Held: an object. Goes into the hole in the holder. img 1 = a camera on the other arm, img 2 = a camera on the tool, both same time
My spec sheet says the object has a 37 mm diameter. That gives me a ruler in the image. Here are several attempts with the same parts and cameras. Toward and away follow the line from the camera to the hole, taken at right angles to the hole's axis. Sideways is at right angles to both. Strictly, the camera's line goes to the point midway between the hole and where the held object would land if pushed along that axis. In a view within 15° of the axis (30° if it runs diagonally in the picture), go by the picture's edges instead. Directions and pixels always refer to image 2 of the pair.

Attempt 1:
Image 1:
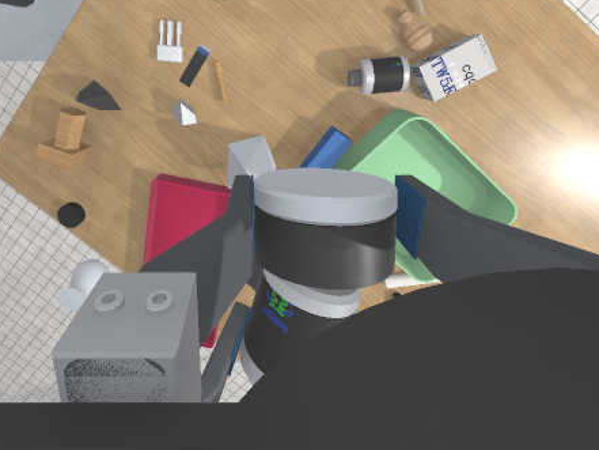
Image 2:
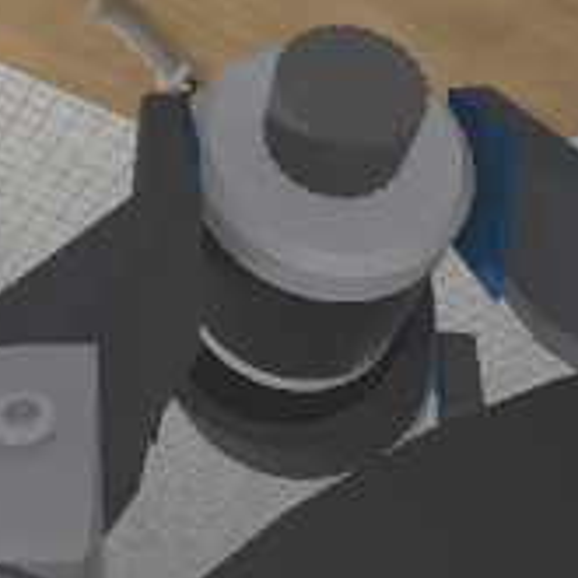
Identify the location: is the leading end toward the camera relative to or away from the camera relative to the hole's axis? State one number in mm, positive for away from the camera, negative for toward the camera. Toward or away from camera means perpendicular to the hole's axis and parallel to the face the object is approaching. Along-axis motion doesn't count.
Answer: -1.4

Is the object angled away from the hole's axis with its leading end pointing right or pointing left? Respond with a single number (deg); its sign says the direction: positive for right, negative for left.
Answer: -15

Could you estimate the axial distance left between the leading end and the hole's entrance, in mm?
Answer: 5.4 mm

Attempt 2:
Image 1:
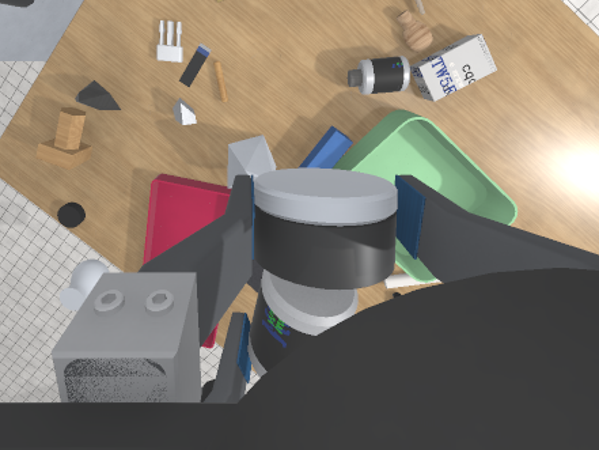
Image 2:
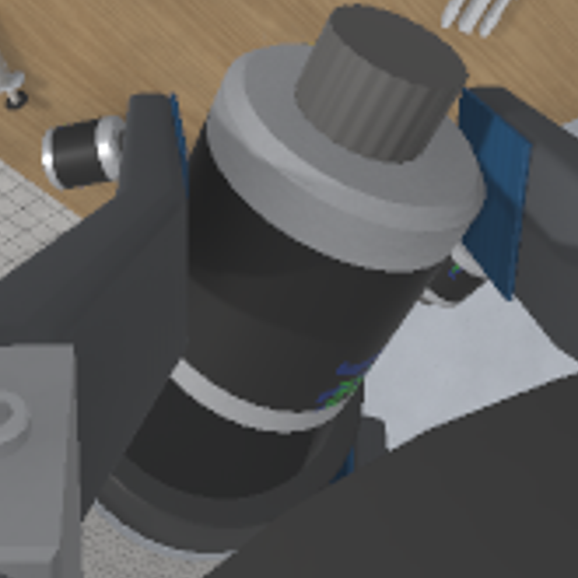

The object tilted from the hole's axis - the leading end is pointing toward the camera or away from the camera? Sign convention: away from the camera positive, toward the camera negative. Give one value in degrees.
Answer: -20

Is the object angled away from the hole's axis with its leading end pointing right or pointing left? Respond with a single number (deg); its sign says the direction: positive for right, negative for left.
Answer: -4

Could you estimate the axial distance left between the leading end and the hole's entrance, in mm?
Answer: 10.5 mm

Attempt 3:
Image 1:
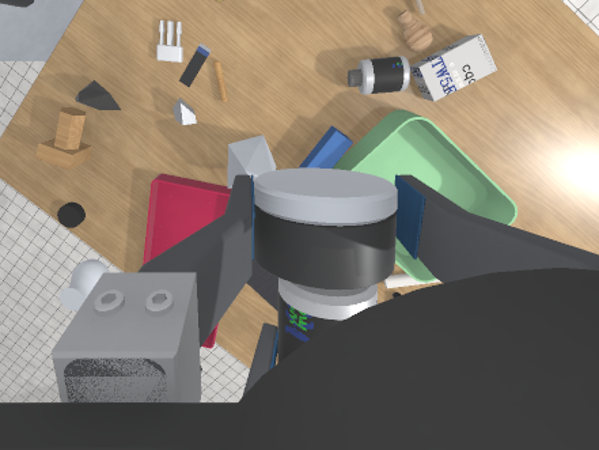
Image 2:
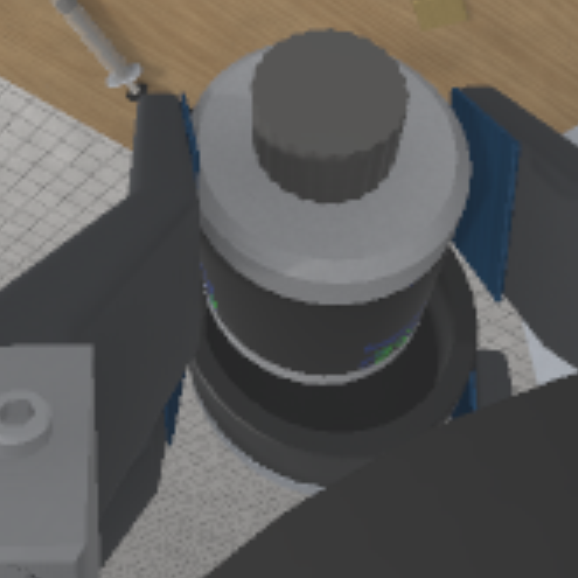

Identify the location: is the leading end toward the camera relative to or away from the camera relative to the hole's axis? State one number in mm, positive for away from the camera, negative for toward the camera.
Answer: 0.1

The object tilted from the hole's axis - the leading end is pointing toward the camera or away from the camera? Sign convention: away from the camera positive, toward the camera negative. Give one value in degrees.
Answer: 2

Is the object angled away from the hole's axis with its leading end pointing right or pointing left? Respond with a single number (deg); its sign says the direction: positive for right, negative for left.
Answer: 0

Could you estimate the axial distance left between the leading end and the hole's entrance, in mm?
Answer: 8.4 mm

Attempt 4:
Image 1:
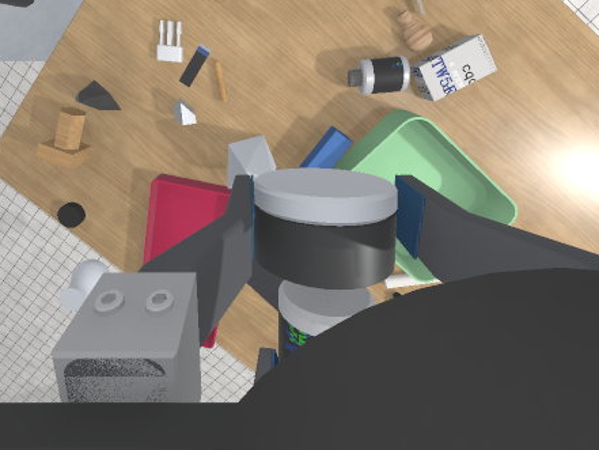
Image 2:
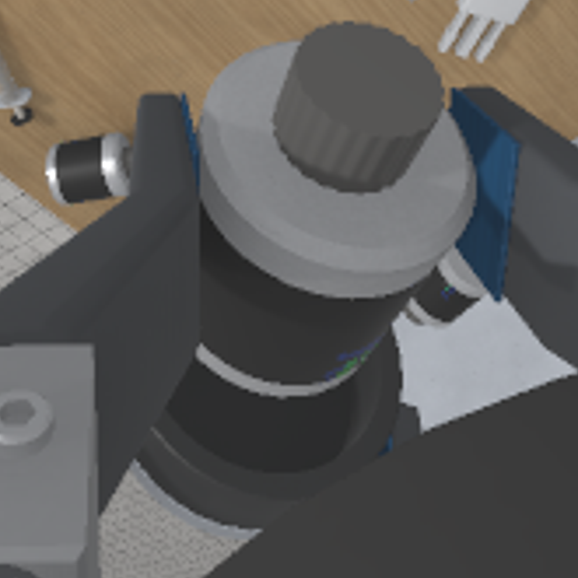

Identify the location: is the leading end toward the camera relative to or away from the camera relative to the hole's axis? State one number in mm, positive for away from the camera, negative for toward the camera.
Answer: 0.5

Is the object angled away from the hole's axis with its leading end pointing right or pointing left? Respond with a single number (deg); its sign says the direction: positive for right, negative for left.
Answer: 0

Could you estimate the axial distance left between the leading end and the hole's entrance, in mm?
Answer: 15.9 mm

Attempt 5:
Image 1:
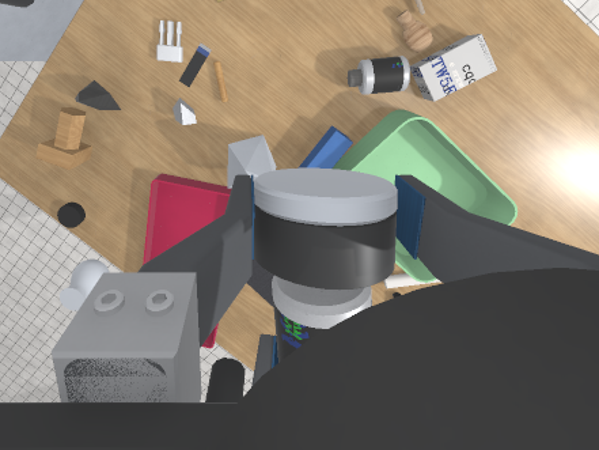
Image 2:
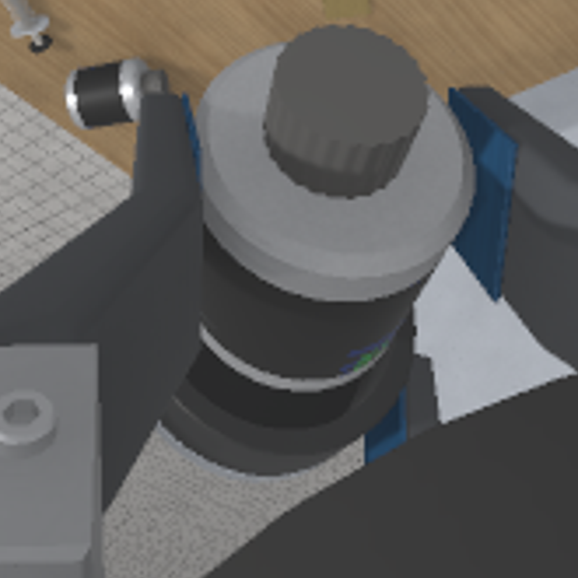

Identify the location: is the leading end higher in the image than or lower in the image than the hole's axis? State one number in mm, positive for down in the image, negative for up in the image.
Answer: 1.0

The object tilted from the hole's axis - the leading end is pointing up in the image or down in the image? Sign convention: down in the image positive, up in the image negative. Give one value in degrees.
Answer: 4

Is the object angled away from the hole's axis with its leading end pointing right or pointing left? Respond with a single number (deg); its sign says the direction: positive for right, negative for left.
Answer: 5

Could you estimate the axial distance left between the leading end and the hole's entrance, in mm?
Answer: 9.5 mm
